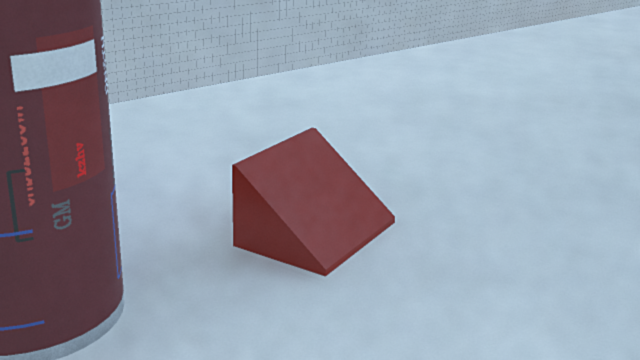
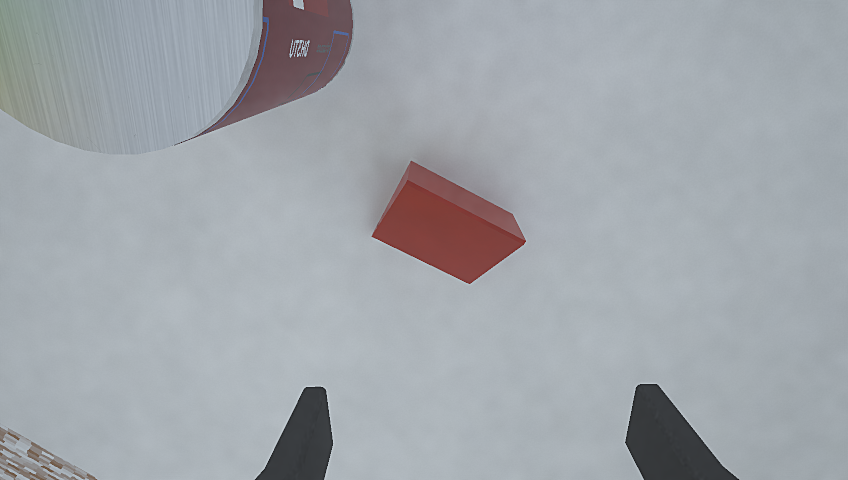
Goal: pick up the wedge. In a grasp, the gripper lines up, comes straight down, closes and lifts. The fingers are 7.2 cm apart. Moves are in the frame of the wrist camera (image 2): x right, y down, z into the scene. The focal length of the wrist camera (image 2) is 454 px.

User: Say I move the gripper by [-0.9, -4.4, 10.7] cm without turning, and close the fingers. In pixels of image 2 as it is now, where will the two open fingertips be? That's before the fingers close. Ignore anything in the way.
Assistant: [358, 238] and [509, 236]

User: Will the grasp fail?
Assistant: Yes.

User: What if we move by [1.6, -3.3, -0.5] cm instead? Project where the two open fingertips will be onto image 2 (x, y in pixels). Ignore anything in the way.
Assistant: [394, 284] and [710, 279]
